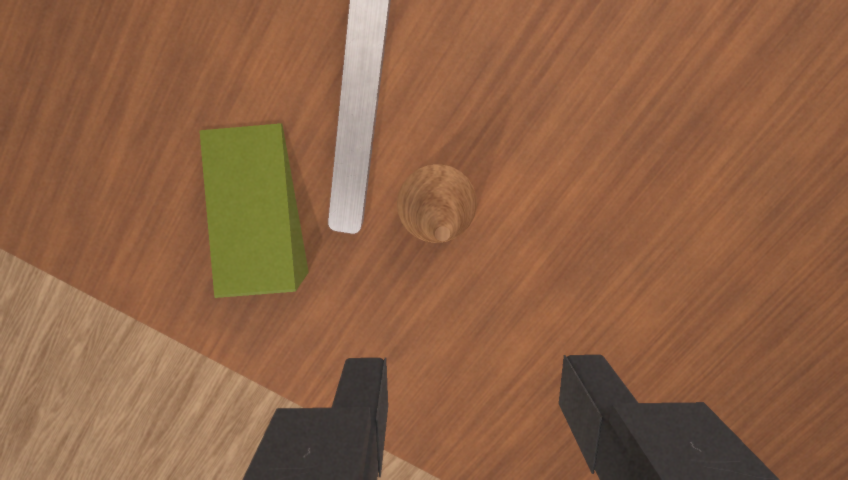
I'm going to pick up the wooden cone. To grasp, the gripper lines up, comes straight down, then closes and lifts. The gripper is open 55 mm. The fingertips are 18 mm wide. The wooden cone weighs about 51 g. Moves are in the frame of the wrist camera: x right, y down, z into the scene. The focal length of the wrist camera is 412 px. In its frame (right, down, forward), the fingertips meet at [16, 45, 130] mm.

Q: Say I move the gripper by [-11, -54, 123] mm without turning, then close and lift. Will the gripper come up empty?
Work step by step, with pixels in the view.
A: Open fingertips: [386, 225] and [476, 224]
Their height above the table: 59 mm
Way in: clear.
The fingers overlap it by 18 mm from their tips.
Width at the pads: 20 mm
Once gripped, the pads press on it about 20° from head-on.
Weight: about 51 g
Center of mass: [438, 211], 0 mm horizontally from the middle of where it's gripped
The pads can hold that.
Answer: No.
